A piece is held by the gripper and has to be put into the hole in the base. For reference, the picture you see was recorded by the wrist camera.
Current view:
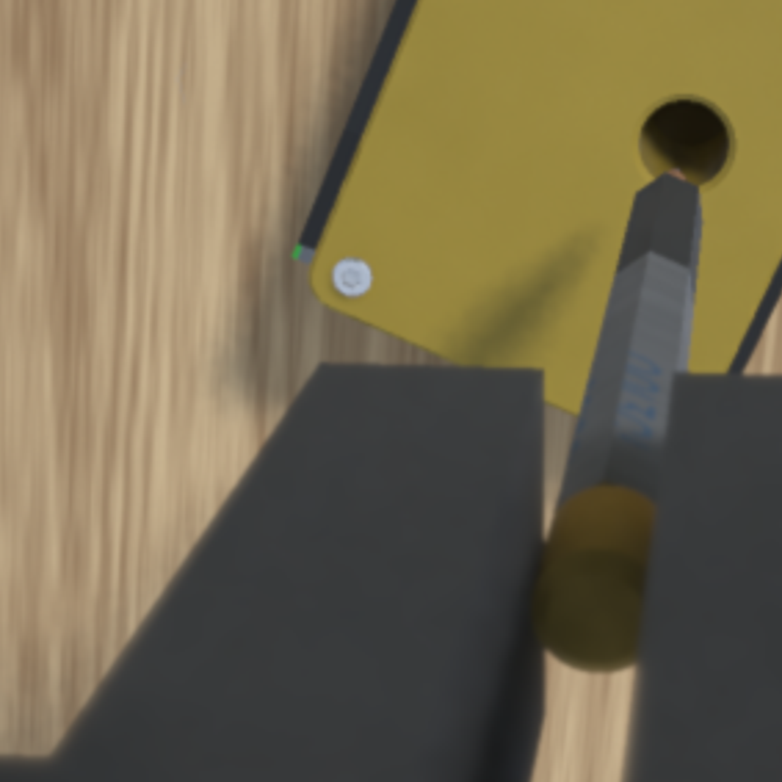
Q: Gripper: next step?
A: It's lined up and straight, so push it straight in.
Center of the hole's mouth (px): (683, 145)
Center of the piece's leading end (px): (675, 171)
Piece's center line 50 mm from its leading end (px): (653, 296)
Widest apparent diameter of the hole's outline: 91 px
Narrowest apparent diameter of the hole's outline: 89 px
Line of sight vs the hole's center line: 11 deg
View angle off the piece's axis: 13 deg
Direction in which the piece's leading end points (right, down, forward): [0.08, -0.26, 0.96]
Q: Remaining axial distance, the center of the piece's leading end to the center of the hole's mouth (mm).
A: Can't tell exactly when looking along the axis: roughly 3 to 28 mm. A side view would help.
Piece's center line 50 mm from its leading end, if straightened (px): (653, 292)
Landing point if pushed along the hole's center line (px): (681, 139)
